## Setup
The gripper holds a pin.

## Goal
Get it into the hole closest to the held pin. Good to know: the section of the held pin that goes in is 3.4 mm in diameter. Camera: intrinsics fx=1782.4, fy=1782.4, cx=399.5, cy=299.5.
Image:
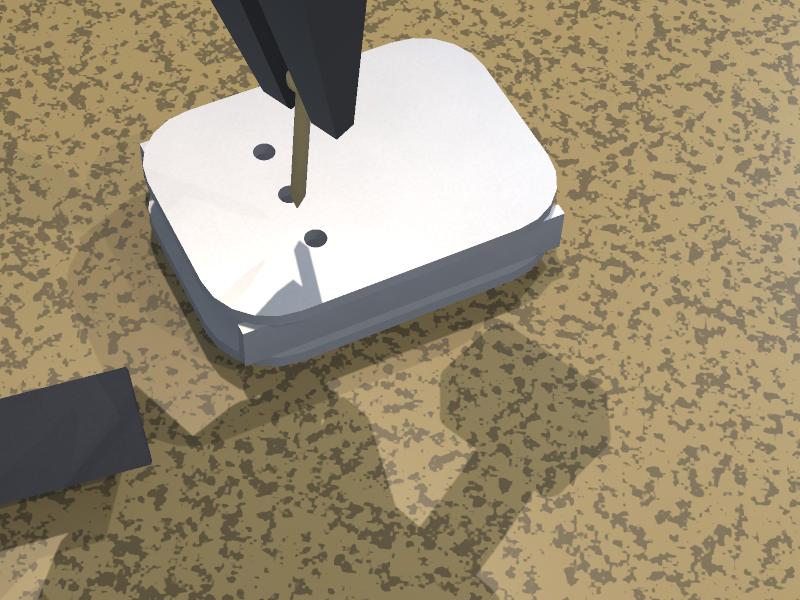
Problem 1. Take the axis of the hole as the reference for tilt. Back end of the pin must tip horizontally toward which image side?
Left
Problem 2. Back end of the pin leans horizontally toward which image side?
Right
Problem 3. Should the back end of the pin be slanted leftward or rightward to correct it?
It should be slanted leftward.
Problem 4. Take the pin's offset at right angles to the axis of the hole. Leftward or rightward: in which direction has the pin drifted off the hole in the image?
Leftward
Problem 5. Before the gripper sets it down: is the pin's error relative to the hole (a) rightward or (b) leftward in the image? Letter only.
b
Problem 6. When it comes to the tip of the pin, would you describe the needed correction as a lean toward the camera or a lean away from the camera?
Toward
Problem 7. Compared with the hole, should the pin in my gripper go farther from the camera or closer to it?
It should go closer to the camera.
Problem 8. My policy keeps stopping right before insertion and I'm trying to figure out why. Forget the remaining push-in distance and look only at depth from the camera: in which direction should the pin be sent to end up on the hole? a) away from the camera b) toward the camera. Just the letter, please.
b
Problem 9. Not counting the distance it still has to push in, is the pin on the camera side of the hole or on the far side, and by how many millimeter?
On the far side, 2 mm.
